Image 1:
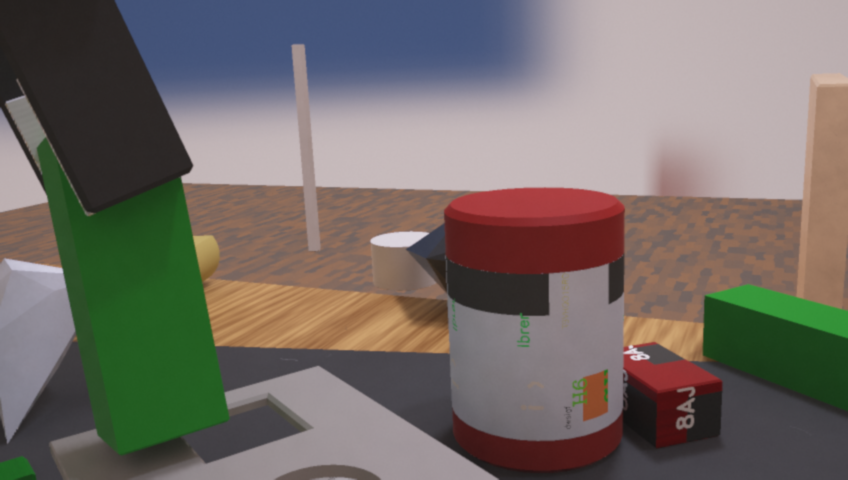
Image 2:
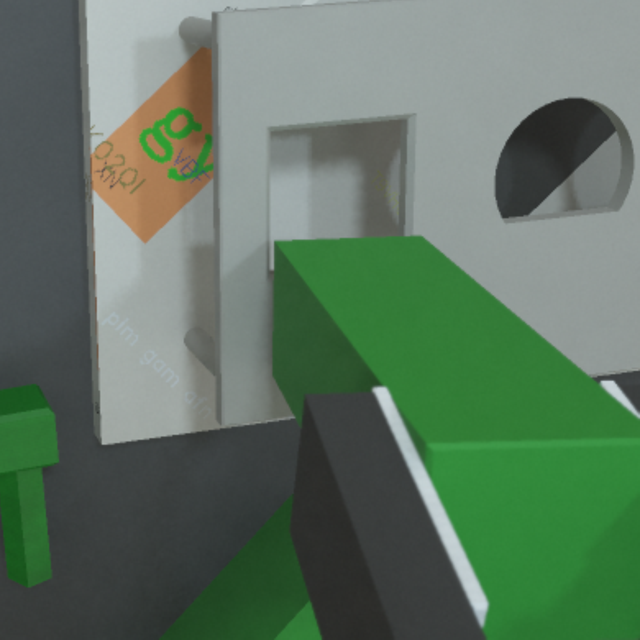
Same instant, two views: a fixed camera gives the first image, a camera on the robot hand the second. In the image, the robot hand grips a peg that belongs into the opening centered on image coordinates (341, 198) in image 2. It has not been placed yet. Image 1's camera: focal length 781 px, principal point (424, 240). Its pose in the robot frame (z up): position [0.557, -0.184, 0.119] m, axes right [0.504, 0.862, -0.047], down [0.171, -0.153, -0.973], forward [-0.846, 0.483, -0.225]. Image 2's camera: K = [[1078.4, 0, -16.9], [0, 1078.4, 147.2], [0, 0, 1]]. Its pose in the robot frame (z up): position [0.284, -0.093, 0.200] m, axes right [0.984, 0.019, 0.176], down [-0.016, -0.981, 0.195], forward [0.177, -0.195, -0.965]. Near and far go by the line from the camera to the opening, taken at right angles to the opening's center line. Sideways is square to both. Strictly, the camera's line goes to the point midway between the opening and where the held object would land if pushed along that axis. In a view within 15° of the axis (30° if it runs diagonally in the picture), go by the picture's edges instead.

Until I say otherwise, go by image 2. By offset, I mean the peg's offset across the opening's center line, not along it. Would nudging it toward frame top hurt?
No
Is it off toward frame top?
No
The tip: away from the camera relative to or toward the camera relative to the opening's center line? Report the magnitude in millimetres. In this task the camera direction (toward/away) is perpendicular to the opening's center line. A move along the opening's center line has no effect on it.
Away, 9 mm
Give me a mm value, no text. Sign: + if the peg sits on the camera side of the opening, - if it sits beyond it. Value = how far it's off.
-9
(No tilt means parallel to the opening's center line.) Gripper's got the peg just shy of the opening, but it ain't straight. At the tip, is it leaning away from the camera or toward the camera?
Away
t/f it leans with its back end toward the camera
true
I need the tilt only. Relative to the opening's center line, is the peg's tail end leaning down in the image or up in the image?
Down
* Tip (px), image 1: (162, 429)
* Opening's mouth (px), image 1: (239, 424)
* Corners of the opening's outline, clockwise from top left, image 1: (172, 422), (266, 394), (308, 427), (206, 461)
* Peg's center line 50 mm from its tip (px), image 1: (119, 221)
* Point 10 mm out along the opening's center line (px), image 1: (235, 387)
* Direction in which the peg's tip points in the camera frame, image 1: [0.18, 0.98, 0.06]
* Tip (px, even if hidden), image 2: (344, 305)
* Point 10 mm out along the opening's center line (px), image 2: (371, 212)
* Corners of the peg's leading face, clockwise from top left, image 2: (276, 242), (417, 237), (411, 366), (274, 370)
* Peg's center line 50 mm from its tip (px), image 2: (460, 450)
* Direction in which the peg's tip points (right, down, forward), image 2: [0.03, -0.23, 0.97]
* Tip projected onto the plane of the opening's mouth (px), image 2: (333, 297)
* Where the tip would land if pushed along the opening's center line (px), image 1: (164, 445)
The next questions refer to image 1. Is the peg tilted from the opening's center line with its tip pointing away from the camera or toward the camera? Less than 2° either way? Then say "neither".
Toward
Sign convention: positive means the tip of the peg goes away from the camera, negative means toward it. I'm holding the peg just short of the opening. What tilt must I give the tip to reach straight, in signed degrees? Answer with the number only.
11
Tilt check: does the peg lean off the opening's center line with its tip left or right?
Right
